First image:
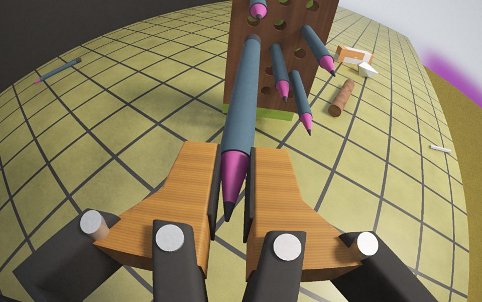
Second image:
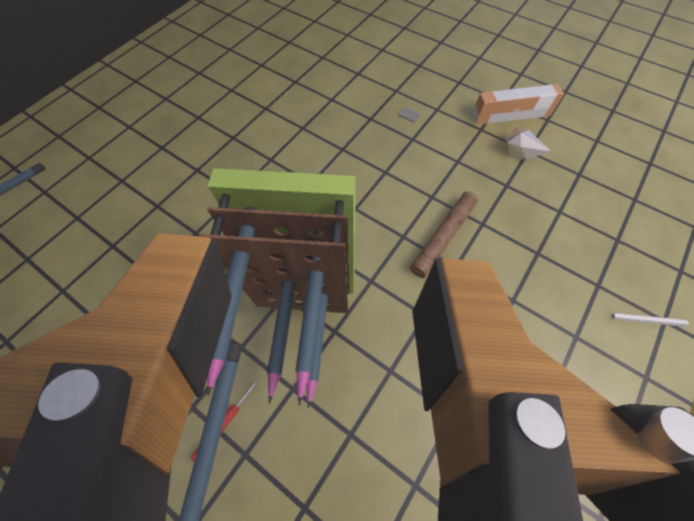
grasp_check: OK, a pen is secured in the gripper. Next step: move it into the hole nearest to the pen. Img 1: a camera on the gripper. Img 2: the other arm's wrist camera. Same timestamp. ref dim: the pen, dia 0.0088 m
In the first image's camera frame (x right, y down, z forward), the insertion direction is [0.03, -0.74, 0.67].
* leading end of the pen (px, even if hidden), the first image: [252, 40]
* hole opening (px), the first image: [253, 21]
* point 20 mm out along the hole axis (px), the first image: [253, 28]
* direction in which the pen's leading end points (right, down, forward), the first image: [0.07, -0.74, 0.67]
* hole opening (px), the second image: [250, 269]
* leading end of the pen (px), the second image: [235, 343]
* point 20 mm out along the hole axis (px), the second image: [244, 300]
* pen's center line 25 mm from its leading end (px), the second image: [222, 390]
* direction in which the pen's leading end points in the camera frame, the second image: [0.12, -0.90, 0.42]
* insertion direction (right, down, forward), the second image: [0.08, -0.90, 0.42]
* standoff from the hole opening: 44.7 mm
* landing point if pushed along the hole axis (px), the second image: [251, 269]
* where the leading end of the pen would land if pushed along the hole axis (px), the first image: [253, 21]
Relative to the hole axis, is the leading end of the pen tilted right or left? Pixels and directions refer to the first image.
right
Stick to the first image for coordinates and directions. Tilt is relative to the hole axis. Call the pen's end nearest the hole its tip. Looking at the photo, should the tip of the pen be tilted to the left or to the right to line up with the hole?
To the left.
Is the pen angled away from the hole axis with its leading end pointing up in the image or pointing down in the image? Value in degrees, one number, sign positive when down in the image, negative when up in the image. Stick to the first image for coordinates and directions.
0
